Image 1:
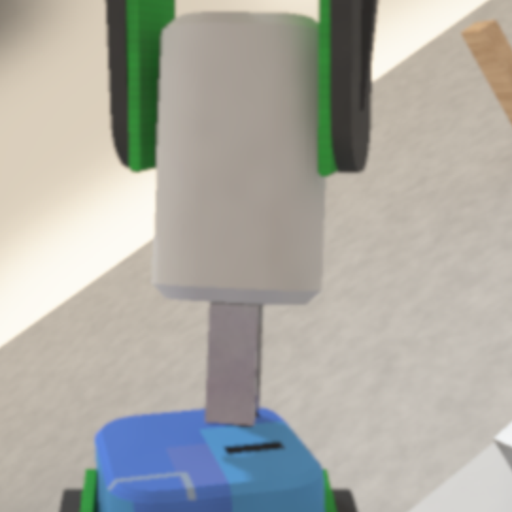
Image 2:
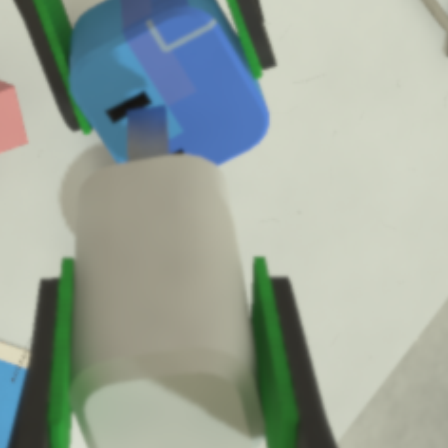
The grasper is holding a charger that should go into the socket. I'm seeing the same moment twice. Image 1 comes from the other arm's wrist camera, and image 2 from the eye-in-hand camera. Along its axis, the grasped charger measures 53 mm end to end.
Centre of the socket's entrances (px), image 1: [242, 431]
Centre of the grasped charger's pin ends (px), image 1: [233, 417]
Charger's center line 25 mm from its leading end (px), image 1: [240, 233]
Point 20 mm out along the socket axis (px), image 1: [237, 286]
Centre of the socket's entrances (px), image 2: [147, 136]
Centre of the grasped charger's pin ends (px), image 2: [154, 139]
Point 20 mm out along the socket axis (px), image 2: [154, 203]
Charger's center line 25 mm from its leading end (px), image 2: [160, 252]
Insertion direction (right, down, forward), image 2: [-0.02, -0.36, 0.93]
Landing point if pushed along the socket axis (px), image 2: [154, 133]
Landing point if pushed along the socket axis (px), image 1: [234, 431]
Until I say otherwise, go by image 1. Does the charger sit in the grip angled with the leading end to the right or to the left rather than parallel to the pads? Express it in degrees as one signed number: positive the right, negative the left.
0
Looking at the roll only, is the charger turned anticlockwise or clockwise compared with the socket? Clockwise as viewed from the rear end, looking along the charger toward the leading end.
Clockwise
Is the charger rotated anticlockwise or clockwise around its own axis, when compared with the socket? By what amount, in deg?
17° clockwise
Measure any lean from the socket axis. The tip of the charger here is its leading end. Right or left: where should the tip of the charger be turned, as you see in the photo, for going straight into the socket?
right
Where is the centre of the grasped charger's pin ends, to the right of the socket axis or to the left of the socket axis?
Left
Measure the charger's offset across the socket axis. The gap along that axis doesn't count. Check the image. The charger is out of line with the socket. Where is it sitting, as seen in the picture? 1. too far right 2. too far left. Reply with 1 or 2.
2
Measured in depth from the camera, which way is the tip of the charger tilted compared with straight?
Toward the camera
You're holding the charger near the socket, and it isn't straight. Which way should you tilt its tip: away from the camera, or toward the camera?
away
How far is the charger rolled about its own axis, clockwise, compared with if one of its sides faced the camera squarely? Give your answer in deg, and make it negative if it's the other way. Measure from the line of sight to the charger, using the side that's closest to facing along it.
4
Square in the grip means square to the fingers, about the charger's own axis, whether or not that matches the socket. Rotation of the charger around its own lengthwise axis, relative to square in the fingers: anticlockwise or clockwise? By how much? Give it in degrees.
12° anticlockwise
